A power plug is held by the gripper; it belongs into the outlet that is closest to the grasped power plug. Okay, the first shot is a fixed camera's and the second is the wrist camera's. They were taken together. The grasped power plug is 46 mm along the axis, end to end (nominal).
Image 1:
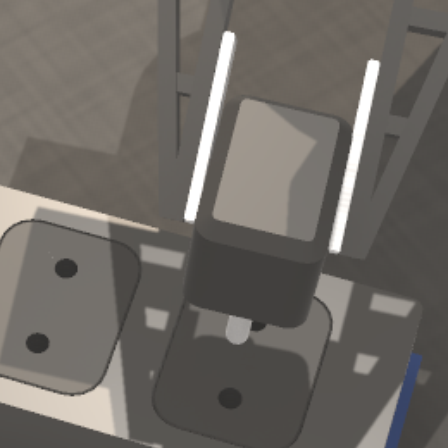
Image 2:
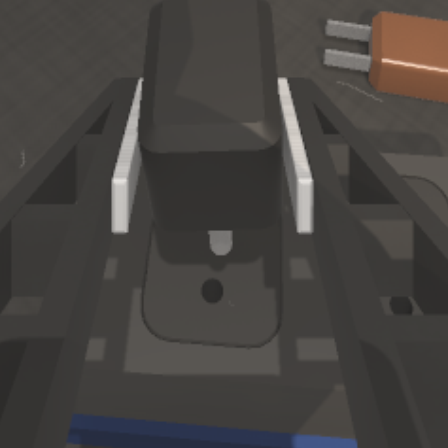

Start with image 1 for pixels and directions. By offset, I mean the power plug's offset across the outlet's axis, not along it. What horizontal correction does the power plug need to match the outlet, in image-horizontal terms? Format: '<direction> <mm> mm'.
right 1 mm

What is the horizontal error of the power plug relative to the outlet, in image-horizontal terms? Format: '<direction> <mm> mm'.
left 1 mm

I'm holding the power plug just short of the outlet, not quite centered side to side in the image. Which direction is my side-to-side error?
Leftward.

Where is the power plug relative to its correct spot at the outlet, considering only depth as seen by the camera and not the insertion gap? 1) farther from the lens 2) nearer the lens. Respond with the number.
1

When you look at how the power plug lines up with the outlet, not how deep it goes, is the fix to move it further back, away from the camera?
No

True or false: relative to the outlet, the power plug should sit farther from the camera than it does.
False

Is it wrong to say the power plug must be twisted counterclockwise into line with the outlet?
Yes

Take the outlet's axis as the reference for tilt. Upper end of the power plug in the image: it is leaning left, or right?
right

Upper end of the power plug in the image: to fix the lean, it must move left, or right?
left
